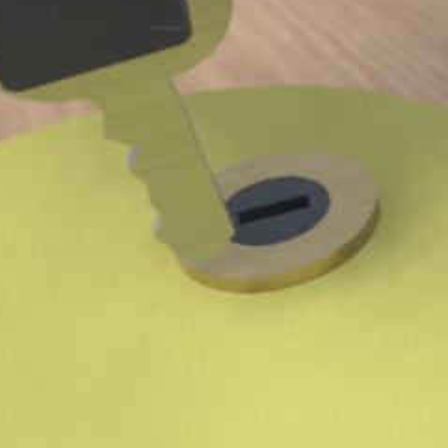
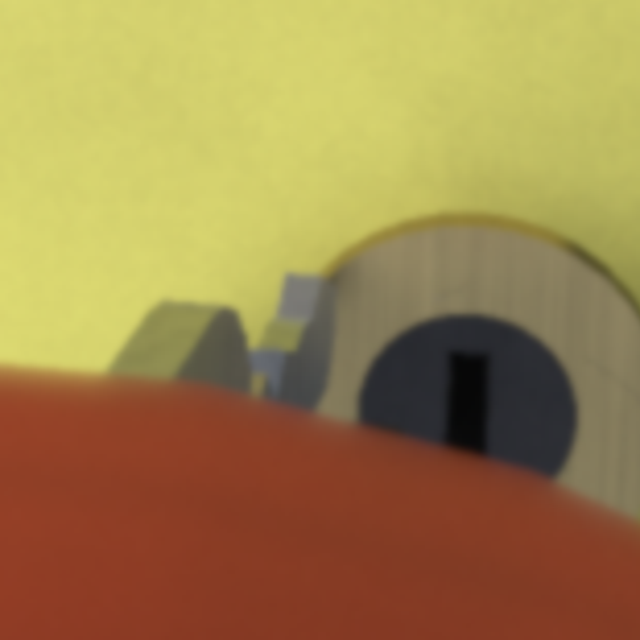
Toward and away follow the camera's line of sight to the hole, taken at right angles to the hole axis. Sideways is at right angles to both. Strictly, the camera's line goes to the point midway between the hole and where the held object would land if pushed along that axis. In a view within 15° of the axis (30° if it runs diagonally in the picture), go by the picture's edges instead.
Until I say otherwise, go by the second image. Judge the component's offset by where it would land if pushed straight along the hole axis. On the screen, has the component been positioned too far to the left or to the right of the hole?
It has been positioned too far to the left.
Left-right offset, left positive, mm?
10.3 mm
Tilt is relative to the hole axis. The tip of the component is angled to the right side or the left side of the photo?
It is angled to the right side.
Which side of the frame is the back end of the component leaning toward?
Left
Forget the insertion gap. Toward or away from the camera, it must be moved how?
Away from the camera
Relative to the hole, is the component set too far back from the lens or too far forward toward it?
Too far forward toward the lens, 7.8 mm.
